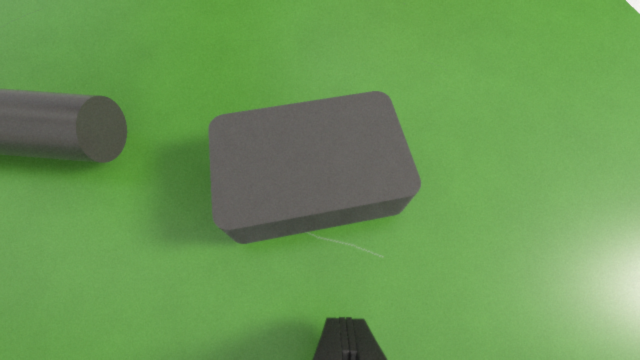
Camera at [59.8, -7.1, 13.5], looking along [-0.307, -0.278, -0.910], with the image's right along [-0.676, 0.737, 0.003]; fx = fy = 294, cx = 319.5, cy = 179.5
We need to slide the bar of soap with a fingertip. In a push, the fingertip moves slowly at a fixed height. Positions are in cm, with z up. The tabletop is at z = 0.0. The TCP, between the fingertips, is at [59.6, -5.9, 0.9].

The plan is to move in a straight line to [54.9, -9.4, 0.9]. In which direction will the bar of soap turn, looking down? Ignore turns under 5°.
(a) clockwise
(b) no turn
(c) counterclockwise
c

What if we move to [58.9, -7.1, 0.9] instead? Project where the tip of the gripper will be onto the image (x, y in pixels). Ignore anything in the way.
[334, 294]
